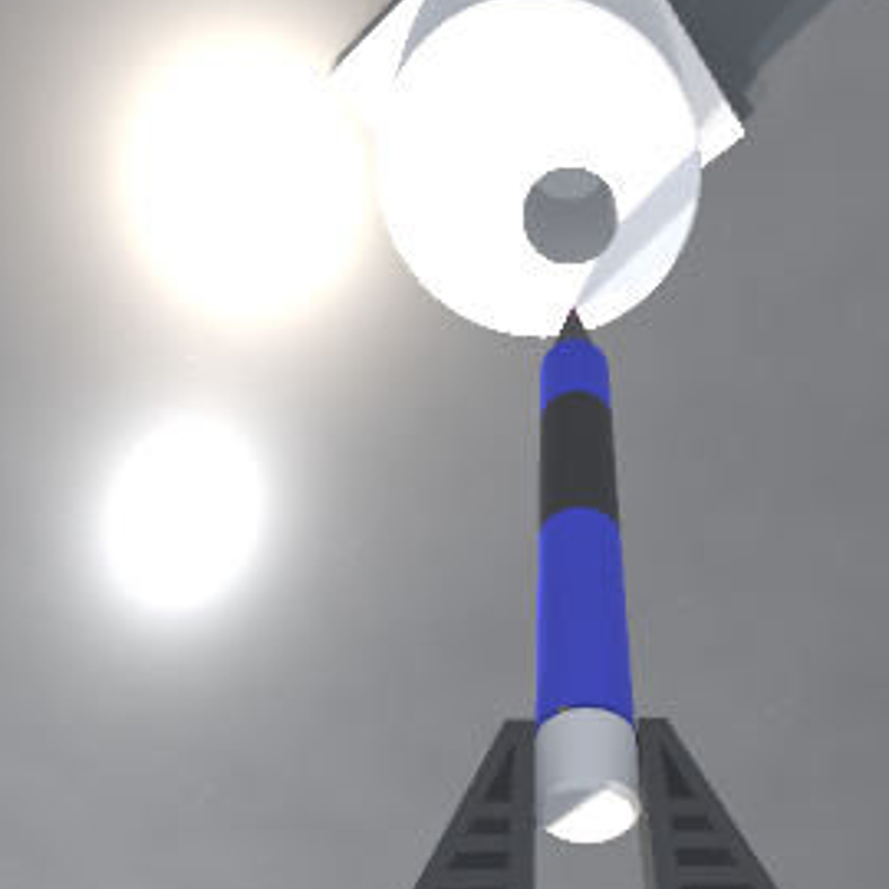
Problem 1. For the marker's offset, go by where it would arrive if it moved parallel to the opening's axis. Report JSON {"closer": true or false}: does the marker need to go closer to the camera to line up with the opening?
{"closer": true}
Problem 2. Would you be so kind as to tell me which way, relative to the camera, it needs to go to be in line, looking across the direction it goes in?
Toward the camera
